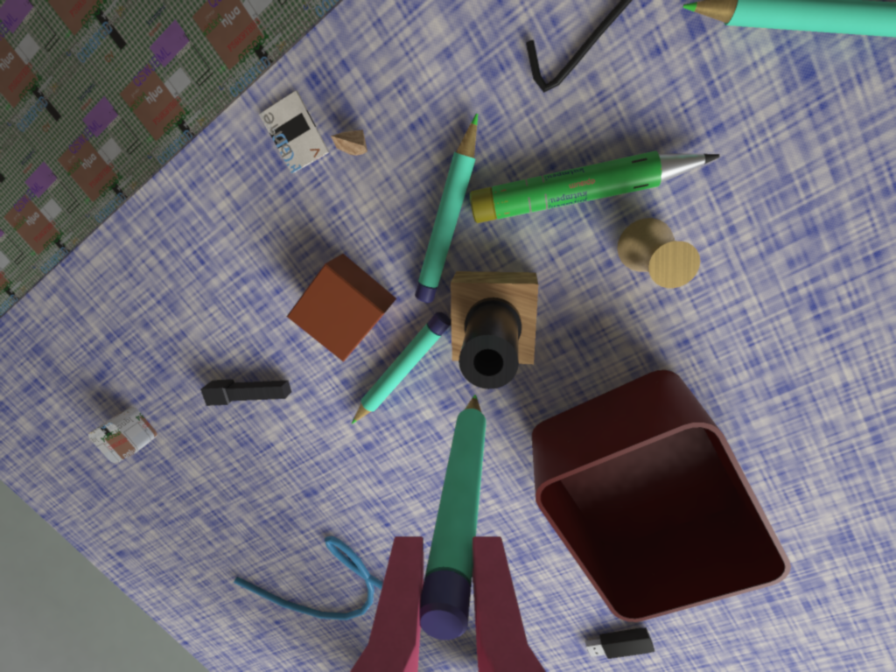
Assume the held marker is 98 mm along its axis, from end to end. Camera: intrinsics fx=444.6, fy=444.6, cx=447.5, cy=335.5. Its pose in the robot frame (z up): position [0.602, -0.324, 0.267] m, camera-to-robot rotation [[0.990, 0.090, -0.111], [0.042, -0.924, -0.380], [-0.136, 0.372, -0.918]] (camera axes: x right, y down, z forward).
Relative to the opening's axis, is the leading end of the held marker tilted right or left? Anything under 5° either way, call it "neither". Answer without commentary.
neither

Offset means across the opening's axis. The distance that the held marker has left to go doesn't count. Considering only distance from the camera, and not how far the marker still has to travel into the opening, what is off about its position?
It is too far from the camera

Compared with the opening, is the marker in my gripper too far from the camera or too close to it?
It's too far from the camera.

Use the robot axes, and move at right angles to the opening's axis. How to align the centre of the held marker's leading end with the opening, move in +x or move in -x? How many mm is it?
4.1 mm +x

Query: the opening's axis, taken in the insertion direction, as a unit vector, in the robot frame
[0.00, 0.00, -1.00]

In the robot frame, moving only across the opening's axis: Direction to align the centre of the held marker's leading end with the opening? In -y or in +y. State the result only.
+y

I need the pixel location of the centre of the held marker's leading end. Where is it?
[475, 395]

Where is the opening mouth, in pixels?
[488, 362]

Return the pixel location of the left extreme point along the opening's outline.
[473, 360]

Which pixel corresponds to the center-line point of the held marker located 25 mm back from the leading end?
[470, 429]

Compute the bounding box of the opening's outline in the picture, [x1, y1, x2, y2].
[473, 348, 503, 376]

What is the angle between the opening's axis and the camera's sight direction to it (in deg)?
25

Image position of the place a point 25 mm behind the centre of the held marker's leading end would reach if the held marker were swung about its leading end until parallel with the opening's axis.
[469, 429]

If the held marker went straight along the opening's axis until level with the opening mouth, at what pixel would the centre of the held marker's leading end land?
[477, 384]

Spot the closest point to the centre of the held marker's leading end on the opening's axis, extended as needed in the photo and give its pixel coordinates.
[487, 373]
